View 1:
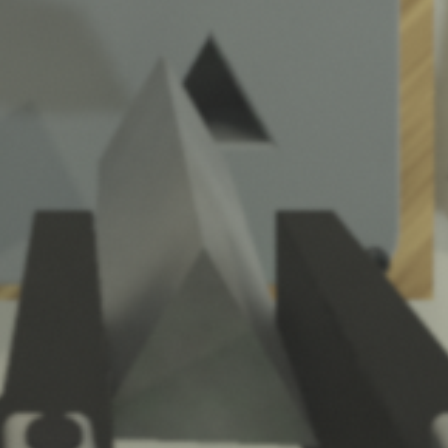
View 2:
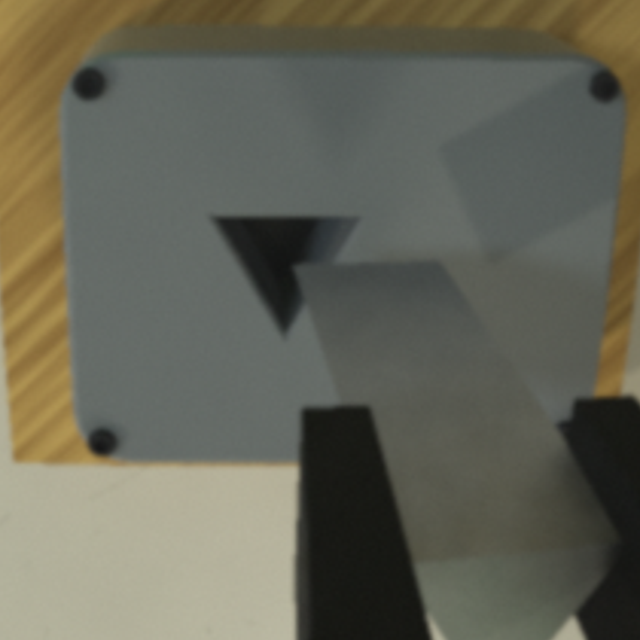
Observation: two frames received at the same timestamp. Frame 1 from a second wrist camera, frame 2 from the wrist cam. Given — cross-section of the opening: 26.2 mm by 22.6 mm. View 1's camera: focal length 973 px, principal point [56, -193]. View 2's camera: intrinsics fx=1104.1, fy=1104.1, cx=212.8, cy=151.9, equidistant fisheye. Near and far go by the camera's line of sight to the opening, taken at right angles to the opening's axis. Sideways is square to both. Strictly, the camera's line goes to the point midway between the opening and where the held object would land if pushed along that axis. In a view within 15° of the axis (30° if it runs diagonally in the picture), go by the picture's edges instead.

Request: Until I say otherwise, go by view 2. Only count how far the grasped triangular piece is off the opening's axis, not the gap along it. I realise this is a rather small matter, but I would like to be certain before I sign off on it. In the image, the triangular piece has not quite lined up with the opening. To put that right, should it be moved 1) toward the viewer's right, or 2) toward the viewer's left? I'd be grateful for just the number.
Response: 2
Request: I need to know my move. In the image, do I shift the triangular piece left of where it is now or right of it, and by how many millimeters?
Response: Left of it, 11 mm
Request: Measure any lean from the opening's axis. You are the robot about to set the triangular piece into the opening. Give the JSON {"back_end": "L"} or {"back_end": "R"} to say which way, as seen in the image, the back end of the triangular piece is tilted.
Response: {"back_end": "R"}
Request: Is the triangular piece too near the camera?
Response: No
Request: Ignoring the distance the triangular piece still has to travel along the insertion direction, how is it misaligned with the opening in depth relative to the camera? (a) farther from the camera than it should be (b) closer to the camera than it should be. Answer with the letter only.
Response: a
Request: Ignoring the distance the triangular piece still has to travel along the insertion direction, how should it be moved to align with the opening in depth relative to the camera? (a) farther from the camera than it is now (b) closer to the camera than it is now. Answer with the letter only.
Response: b
